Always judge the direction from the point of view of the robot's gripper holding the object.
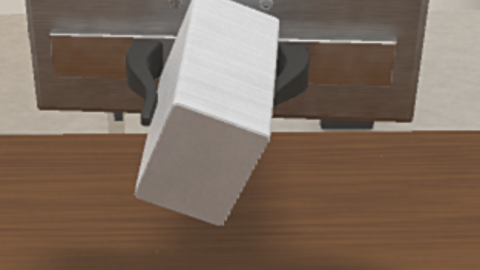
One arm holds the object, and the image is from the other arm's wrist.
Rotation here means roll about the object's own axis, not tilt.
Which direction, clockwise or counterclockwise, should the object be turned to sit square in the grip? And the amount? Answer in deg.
22° clockwise
